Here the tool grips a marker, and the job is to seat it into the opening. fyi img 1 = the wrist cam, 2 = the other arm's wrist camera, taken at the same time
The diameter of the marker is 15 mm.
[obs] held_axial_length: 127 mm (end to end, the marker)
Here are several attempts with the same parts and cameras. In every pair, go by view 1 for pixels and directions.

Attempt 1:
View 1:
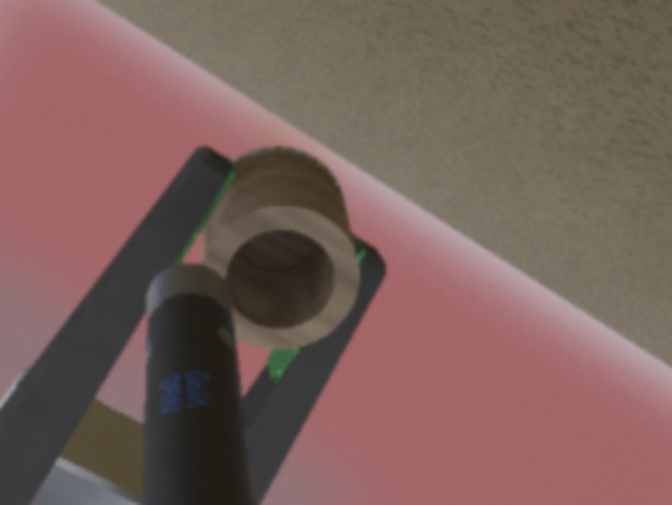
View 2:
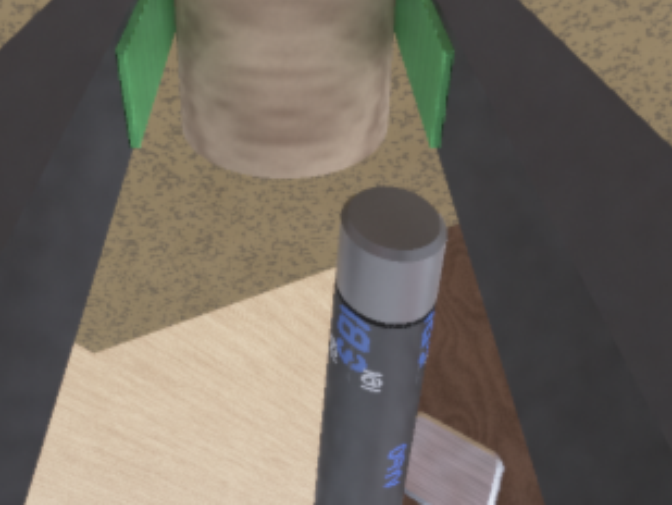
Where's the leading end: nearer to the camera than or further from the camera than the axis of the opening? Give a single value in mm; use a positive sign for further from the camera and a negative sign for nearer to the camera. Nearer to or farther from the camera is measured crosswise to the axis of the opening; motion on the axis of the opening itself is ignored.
-2.8
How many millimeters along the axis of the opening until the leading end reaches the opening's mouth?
12.2 mm

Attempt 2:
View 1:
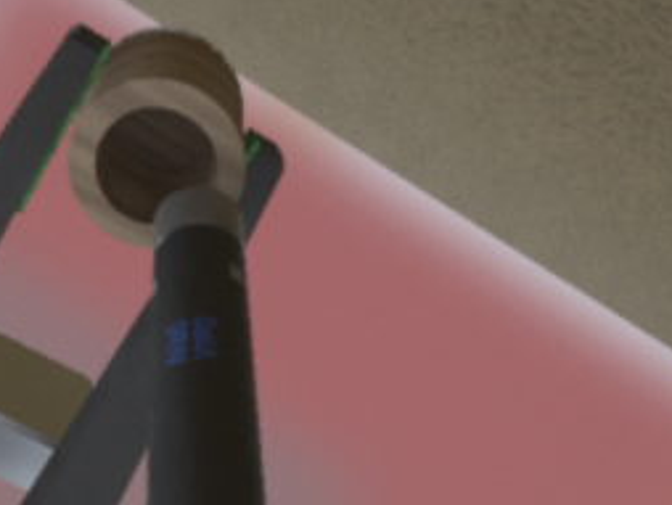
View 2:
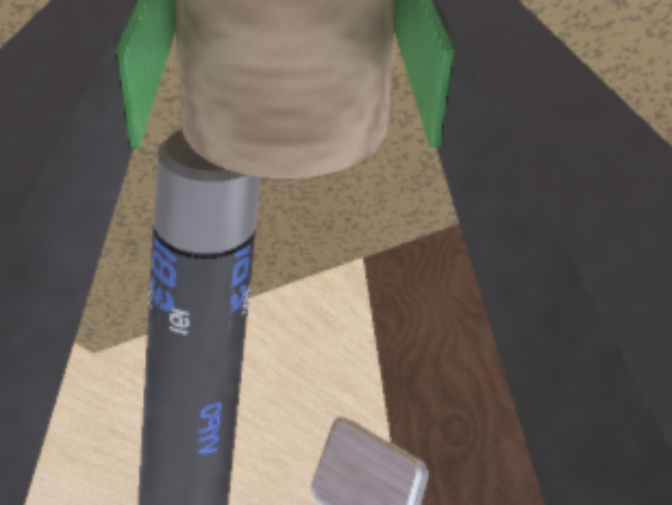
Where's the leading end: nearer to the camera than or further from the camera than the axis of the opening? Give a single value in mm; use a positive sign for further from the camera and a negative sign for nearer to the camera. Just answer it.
7.7
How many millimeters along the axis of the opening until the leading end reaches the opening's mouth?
2.8 mm
